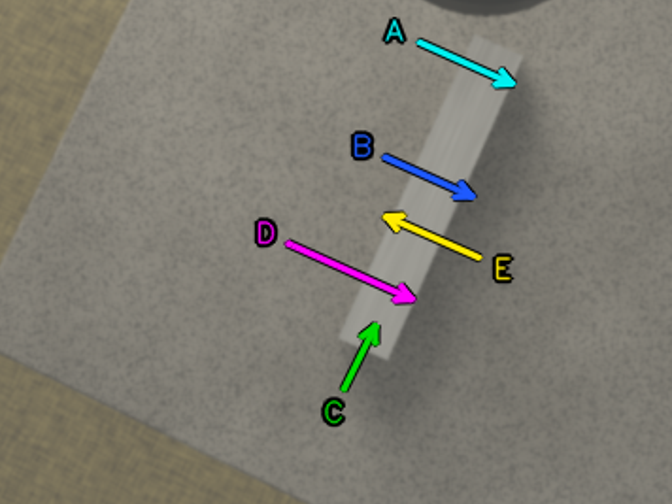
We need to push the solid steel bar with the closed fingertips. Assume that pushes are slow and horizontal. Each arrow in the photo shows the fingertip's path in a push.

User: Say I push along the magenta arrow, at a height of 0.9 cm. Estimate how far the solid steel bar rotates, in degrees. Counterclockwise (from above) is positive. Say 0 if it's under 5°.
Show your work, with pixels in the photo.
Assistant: The push goes from [288, 243] to [412, 299].
In the photo, it goes mostly right.
The center of mass is at [431, 195].
The push's line passes below the center of mass.
Pushing right, below the center of mass, turns it counterclockwise.
Answer: 21
